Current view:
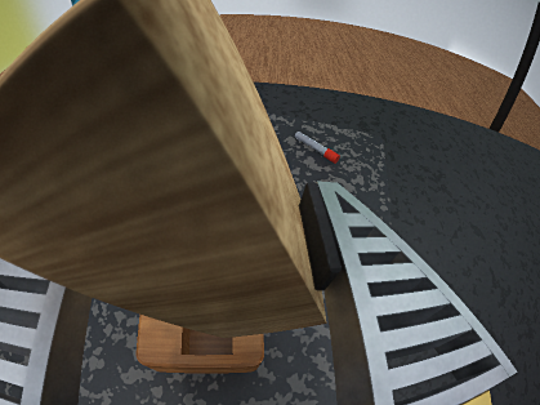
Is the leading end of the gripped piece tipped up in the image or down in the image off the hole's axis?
Up
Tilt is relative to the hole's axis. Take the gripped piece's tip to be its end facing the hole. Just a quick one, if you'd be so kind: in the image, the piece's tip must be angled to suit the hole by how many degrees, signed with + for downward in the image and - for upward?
+5.4°
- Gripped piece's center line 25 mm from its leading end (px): [237, 250]
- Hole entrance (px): [207, 330]
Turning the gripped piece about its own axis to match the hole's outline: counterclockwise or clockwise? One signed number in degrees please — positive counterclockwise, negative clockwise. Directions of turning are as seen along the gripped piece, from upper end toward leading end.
0.0
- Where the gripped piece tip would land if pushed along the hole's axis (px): [253, 344]
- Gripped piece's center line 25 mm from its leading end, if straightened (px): [278, 234]
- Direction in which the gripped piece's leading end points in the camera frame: [0.45, 0.44, 0.78]
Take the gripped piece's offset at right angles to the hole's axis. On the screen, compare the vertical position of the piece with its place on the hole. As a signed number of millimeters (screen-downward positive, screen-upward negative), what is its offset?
+9.7 mm
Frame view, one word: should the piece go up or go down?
up
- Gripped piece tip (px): [268, 282]
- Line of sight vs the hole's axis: 15.4°
